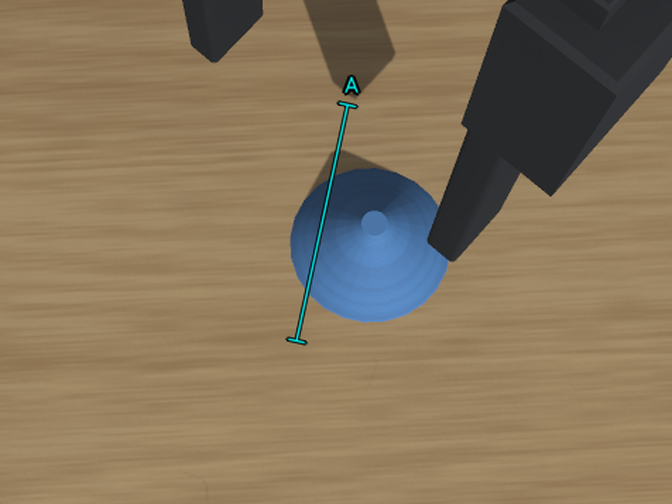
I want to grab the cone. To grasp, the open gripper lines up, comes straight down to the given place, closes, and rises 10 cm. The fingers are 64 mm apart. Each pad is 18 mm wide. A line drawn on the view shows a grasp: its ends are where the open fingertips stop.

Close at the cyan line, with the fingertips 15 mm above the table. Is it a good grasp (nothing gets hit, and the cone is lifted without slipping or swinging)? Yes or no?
No
